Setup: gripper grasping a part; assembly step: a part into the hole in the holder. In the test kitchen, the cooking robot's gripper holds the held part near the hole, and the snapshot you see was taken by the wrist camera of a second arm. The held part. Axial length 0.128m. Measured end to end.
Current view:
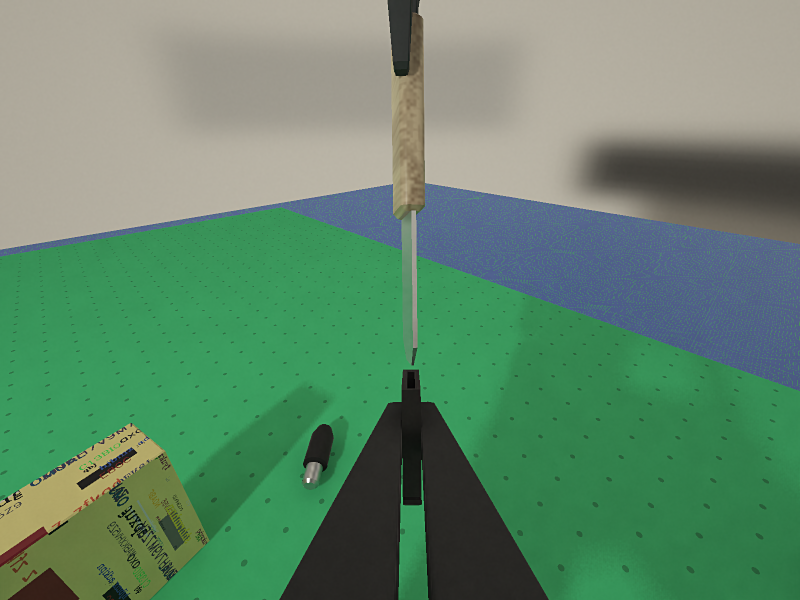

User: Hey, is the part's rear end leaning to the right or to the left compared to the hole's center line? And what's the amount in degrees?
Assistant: 0 deg
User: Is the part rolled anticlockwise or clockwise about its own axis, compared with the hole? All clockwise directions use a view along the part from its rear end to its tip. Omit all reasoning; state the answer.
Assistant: anticlockwise
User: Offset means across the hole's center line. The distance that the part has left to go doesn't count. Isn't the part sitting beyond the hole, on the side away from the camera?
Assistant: Yes
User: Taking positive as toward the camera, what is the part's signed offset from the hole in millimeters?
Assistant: -14.6 mm
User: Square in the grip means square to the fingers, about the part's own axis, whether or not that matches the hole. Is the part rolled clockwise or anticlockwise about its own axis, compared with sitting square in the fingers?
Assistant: anticlockwise
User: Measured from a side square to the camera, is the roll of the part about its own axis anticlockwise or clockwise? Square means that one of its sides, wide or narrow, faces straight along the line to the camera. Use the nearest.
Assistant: anticlockwise
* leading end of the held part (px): [409, 362]
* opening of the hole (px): [410, 378]
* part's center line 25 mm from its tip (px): [409, 300]
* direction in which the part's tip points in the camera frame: [0.01, 1.00, 0.06]
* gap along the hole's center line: 2.3 mm
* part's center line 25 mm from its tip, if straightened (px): [409, 300]
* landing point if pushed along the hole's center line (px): [410, 368]
